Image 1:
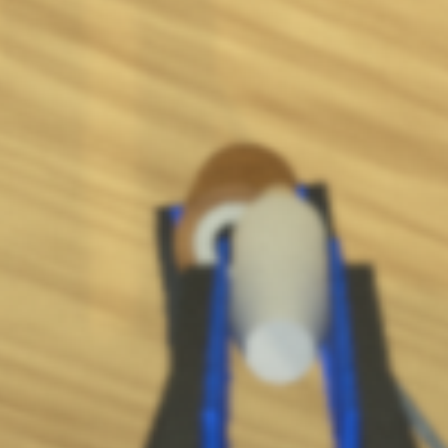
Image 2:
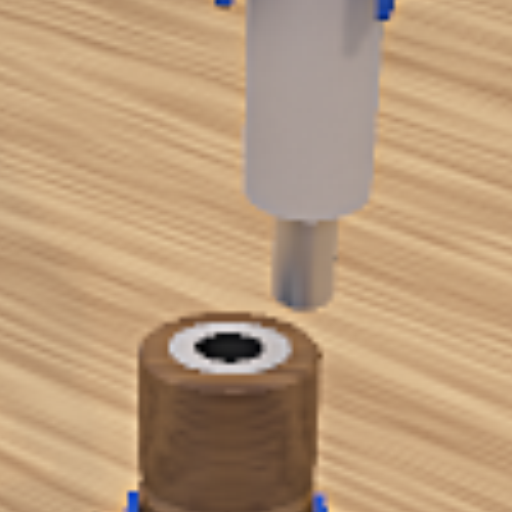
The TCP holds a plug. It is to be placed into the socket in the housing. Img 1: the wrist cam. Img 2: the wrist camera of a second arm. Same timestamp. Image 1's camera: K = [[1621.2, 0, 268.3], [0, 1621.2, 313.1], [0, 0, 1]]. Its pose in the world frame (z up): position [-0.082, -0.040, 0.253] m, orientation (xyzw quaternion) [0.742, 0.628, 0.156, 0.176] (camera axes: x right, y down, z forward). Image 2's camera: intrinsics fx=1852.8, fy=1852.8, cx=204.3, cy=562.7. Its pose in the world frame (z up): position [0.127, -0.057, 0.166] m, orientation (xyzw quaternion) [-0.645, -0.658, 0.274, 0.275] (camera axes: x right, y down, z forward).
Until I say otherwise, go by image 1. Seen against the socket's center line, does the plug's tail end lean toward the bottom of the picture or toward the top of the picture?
down
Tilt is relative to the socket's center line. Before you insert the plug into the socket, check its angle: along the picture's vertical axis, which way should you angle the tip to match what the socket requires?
Down
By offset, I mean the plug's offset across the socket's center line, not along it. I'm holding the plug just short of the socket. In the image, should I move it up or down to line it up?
down
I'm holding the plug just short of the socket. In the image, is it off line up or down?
up
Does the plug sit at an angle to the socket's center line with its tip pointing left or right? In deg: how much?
left, 1 degree
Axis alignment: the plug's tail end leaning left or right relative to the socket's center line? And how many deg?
right, 1 degree
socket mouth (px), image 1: [235, 244]
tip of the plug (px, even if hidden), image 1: [278, 204]
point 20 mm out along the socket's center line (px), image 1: [228, 281]
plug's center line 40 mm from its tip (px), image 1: [280, 344]
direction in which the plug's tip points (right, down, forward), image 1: [0.00, -0.41, 0.91]
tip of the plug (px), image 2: [302, 300]
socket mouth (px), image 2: [229, 347]
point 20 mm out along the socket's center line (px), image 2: [234, 118]
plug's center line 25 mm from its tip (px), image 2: [314, 28]
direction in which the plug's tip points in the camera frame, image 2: [0.00, 0.75, 0.66]
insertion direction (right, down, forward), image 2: [-0.01, 0.85, 0.53]
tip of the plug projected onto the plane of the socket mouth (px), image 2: [301, 326]
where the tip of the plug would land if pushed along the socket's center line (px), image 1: [279, 200]
